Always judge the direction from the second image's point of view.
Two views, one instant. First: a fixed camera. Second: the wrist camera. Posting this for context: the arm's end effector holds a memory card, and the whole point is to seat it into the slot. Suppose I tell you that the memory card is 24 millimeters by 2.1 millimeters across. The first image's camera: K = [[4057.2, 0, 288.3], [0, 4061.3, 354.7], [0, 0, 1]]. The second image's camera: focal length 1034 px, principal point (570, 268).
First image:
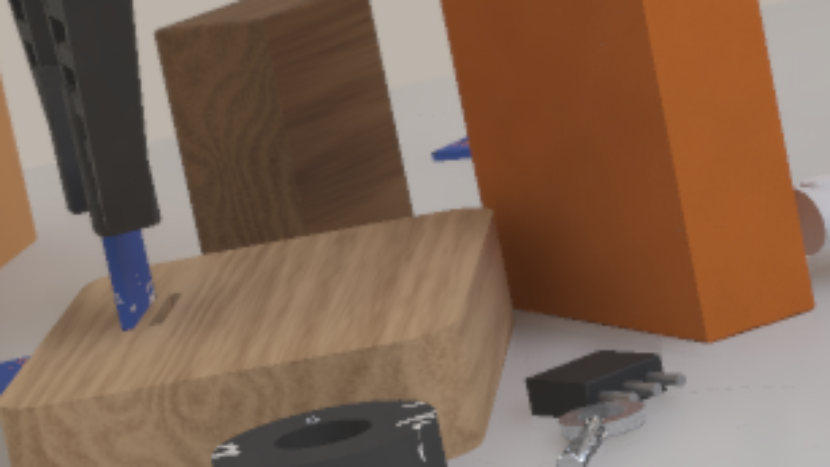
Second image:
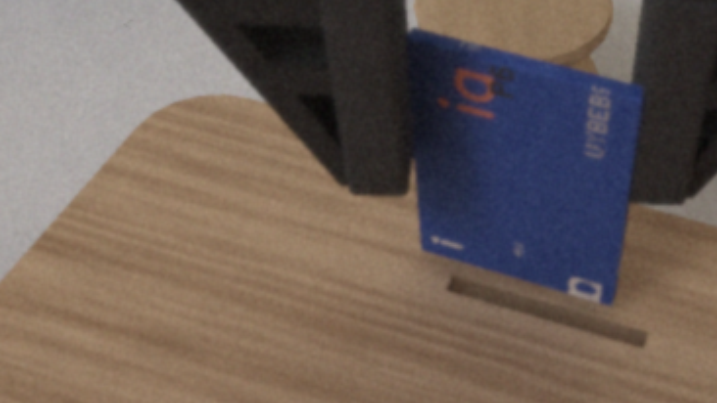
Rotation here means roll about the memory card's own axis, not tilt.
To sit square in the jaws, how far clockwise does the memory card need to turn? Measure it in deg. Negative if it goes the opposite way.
-19
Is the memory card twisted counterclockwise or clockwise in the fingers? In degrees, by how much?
Clockwise, 19°
